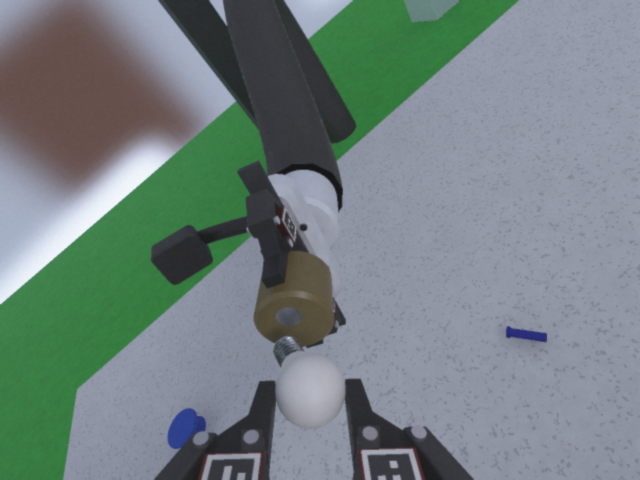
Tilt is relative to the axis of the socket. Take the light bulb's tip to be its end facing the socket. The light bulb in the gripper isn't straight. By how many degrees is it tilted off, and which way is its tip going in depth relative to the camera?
16°, tip away from the camera
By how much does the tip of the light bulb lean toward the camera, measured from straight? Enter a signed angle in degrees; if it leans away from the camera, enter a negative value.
-16°
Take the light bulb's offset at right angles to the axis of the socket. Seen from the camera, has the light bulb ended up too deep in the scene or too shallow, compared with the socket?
Too shallow
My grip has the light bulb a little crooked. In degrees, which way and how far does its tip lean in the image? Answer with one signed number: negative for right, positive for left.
23°
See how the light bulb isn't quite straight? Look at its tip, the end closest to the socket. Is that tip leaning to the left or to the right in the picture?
Left
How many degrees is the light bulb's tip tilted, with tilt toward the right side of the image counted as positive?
-23°
